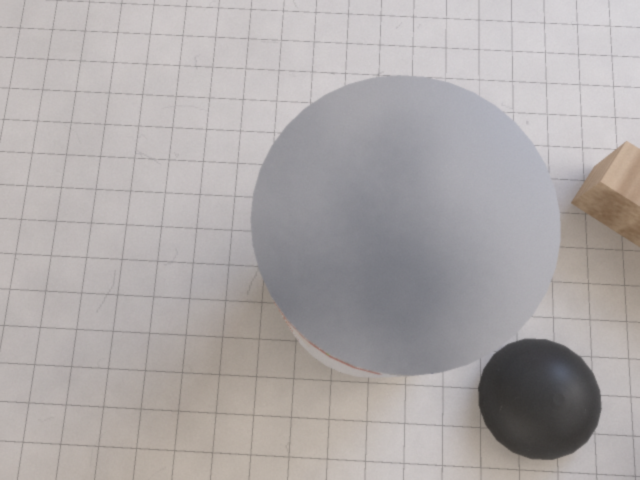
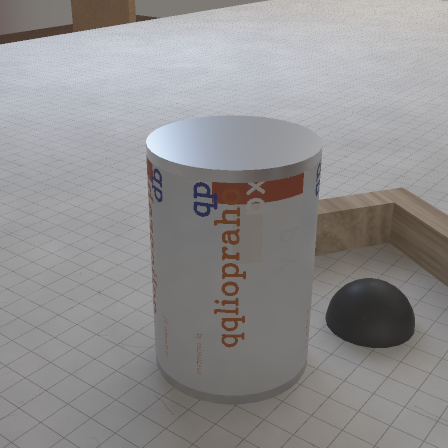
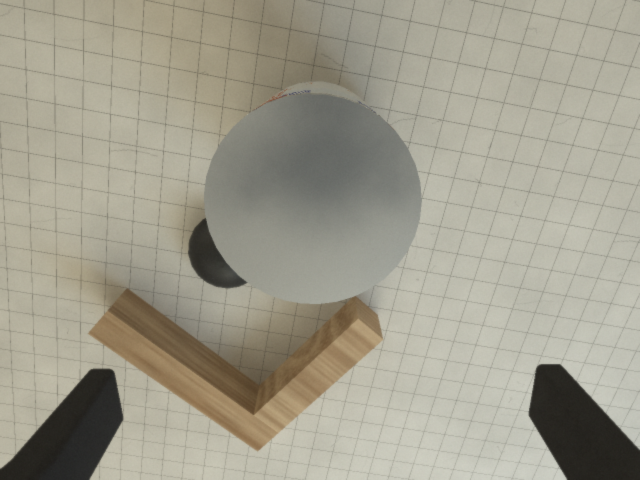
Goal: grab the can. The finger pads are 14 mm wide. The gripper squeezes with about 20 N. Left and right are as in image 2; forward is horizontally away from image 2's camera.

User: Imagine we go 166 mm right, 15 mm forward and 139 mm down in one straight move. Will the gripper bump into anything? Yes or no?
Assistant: No
